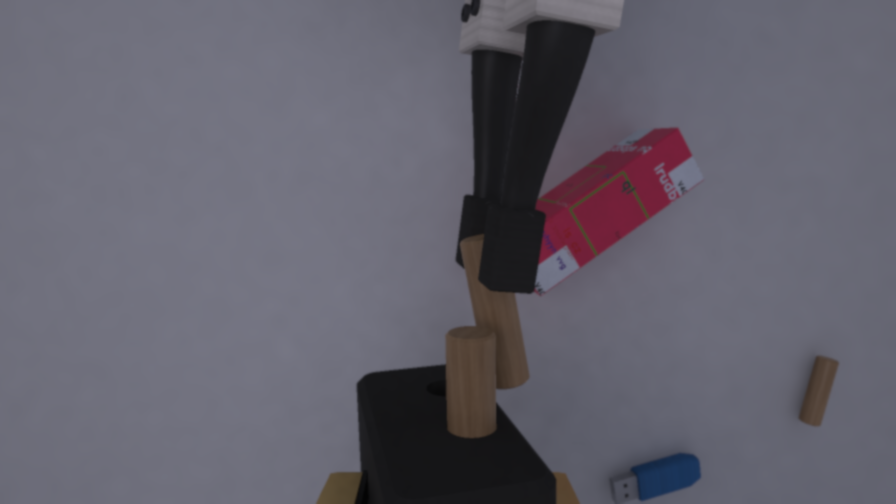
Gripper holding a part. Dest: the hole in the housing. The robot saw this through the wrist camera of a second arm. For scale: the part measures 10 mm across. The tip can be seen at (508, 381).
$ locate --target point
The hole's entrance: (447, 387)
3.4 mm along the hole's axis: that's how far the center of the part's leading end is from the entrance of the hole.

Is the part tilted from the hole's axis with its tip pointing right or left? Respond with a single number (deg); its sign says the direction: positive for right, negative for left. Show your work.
Tip at (508, 381)
30 mm back along its center line: (484, 253)
If it were straight, that would be at (507, 251)
The difference has a component of 22.9 px left
At about 4.55 px/mm, that's 22.9 / 4.55 = 5.0 mm
Its back end leans asin(5.0 / 30) = 10° that way, so its tip points right
Answer: 10
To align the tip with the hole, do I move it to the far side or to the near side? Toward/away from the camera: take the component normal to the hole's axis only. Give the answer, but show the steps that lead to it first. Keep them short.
Tip at (508, 381), hole at (447, 387)
Gap along the axis ≈ 3.4 mm
Pushed straight in, it lands at (508, 395)
Its miss has a component of 7.8 px to the near side
Scale that way ≈ 1.7 px/mm
Offset = 7.8 / 1.7 = 4.6 mm
Answer: Far side
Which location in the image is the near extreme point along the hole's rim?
(446, 396)
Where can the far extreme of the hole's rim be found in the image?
(448, 379)
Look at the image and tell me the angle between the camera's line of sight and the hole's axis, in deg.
68 degrees
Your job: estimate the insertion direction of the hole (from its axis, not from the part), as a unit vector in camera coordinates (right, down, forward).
[0.02, 0.99, 0.16]
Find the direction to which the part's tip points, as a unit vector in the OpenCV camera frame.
[0.19, 0.97, 0.16]
